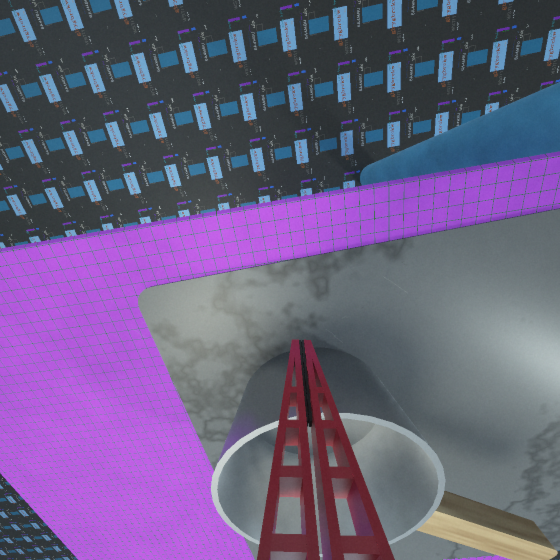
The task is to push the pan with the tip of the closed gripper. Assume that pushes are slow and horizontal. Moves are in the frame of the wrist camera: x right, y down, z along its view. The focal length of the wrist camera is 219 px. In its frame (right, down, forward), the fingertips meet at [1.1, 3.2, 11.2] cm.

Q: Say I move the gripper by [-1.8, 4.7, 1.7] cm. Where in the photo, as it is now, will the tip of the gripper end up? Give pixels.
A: [267, 414]

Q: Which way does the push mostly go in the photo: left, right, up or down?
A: down

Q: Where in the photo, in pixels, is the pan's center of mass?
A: [325, 436]

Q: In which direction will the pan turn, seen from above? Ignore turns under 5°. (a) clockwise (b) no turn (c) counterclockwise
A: c
